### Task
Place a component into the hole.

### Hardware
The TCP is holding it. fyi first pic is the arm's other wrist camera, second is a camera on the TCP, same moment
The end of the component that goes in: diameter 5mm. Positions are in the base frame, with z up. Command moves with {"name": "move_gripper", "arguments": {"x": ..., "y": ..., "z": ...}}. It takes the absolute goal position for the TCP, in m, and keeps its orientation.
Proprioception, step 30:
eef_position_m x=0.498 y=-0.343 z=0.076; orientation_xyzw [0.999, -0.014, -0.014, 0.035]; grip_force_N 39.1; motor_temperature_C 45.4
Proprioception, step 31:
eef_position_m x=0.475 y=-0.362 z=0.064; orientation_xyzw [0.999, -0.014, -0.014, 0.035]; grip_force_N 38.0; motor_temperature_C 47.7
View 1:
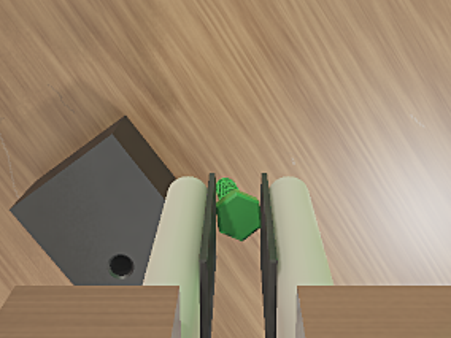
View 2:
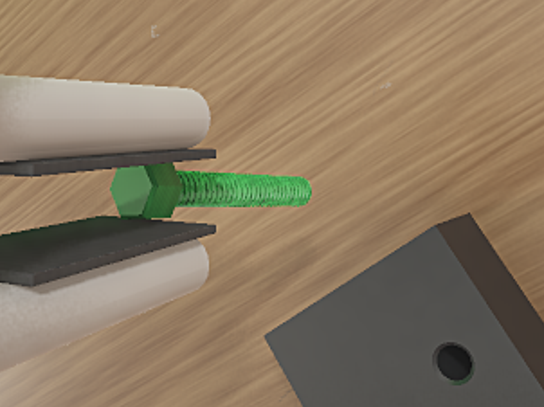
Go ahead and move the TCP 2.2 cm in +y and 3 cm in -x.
{"name": "move_gripper", "arguments": {"x": 0.445, "y": -0.340, "z": 0.064}}
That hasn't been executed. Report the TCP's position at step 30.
x=0.498 y=-0.343 z=0.076
